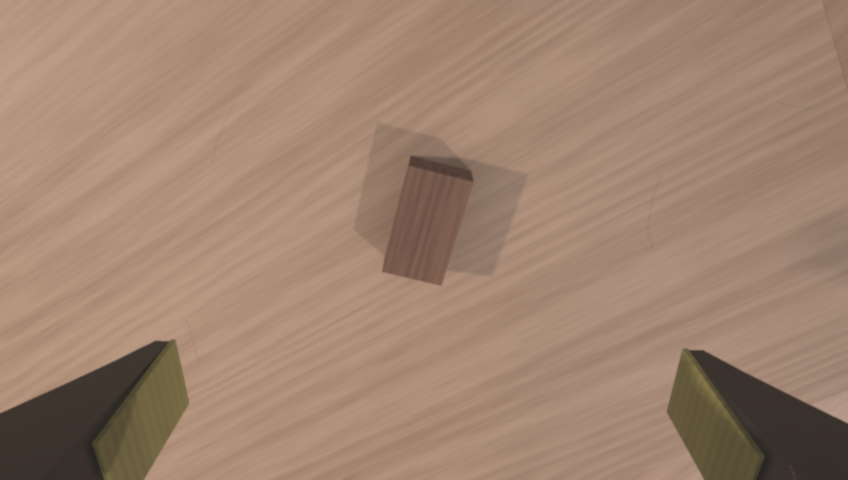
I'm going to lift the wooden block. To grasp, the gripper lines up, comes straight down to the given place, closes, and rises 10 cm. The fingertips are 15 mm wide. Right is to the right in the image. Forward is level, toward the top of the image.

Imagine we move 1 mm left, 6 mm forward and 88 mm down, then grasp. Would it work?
Yes.
